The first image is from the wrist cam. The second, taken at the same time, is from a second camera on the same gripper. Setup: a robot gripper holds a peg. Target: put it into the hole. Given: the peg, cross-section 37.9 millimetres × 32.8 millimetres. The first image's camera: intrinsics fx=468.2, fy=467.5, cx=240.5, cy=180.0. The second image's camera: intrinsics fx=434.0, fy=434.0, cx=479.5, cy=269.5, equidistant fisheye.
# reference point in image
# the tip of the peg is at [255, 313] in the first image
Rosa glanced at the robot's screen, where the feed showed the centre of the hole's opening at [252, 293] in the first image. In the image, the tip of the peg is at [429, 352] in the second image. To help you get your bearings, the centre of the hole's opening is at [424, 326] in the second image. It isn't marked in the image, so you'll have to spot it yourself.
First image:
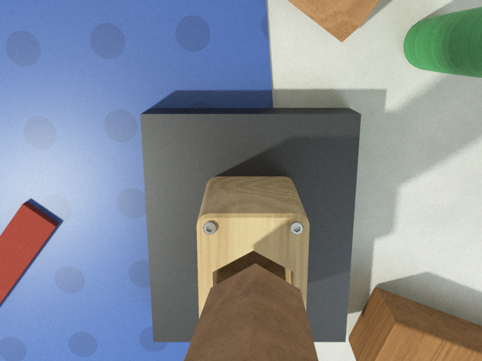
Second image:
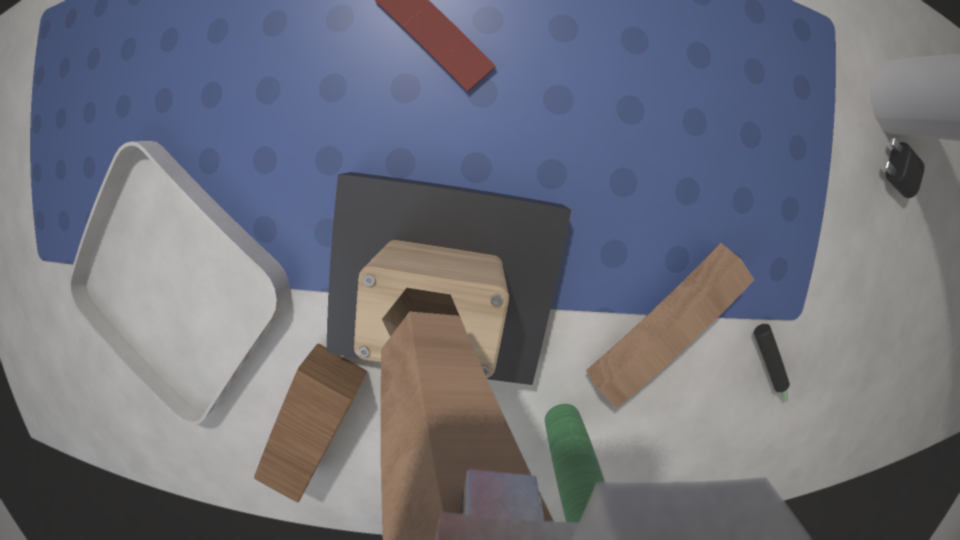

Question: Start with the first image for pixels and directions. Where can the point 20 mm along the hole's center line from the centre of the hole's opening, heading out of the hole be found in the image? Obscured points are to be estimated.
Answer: [254, 319]
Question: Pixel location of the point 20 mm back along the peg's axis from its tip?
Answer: [254, 335]
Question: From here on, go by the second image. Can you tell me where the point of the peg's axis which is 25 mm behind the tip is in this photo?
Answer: [436, 383]
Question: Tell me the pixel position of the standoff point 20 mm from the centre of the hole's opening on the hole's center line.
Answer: [418, 345]
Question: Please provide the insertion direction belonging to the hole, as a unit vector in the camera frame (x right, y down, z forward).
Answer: [0.00, -0.27, 0.96]
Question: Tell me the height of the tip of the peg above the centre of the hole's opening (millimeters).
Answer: 24.5 mm
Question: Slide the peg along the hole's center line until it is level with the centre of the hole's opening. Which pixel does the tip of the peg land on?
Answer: [435, 328]
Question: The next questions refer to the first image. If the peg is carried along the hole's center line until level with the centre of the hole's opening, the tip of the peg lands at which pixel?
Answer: [253, 282]
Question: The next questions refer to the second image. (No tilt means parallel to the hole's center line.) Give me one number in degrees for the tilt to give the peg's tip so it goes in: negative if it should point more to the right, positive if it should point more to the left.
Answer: -10.7°
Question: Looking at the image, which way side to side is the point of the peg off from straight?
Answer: Left
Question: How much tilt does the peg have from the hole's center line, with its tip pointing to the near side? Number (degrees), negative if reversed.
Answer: -4.2
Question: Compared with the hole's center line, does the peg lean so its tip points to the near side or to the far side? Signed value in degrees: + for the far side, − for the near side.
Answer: +4.2
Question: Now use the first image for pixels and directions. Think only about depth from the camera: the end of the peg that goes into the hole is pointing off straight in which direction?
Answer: Away from the camera
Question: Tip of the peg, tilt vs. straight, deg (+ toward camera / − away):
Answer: -11.3°
